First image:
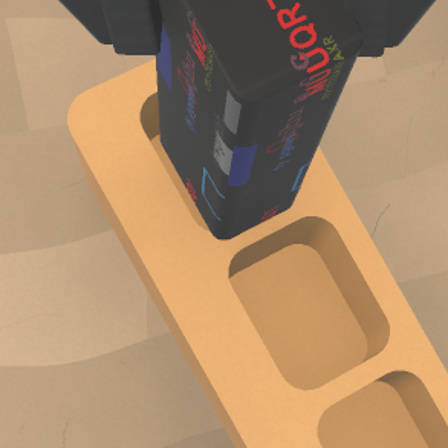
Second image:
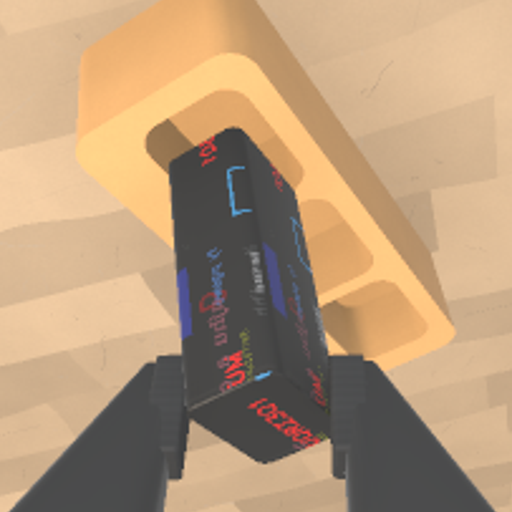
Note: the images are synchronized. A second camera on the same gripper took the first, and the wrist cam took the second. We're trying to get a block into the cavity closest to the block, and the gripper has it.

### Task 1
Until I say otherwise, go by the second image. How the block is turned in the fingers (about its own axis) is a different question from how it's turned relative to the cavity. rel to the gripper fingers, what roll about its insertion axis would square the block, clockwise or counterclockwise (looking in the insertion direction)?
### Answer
clockwise

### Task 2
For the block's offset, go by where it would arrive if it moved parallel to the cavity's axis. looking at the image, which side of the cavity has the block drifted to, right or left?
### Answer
right

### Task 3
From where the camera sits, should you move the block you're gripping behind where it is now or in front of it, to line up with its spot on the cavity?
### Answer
In front
